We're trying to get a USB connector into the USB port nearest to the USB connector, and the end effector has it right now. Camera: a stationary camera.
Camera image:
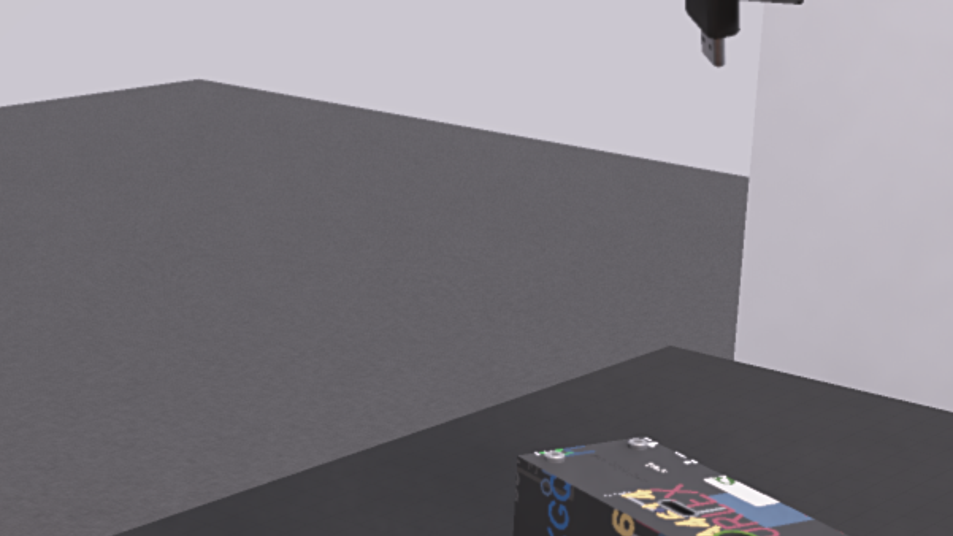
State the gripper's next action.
Tilt the USB connector's top 6° to the right and 17° away from the viewer, pivoting on its lower end. Turn it 18° anticlockwise, as seen from its top. Then push it straight in.
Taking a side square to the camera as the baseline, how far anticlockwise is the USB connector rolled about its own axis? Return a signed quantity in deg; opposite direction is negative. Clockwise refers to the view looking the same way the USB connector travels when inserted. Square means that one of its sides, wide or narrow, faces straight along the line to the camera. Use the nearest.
19
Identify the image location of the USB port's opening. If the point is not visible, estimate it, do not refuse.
x=677, y=508
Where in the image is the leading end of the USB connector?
x=713, y=58
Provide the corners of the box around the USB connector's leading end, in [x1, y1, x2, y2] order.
[701, 49, 725, 67]
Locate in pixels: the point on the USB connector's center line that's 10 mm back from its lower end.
x=712, y=7
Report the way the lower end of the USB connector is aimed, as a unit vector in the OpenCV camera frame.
[0.10, 0.82, 0.56]
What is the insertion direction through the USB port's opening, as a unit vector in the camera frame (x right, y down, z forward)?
[-0.04, 0.95, 0.31]
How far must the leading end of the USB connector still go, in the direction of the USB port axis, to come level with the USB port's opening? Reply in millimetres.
87.0 mm
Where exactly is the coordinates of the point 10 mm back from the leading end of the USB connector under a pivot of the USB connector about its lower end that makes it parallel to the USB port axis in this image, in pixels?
x=718, y=2
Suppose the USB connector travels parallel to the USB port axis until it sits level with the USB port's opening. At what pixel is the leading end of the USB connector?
x=678, y=508
